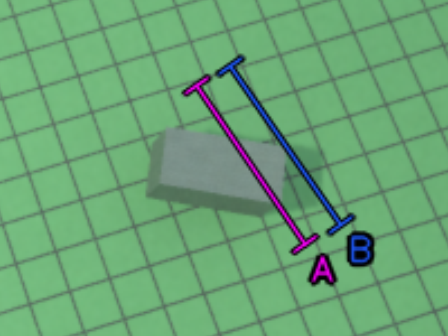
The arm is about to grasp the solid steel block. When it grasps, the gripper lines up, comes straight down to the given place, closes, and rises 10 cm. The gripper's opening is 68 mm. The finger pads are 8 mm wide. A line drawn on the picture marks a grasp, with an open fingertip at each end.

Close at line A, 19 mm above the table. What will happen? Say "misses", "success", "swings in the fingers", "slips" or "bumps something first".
success
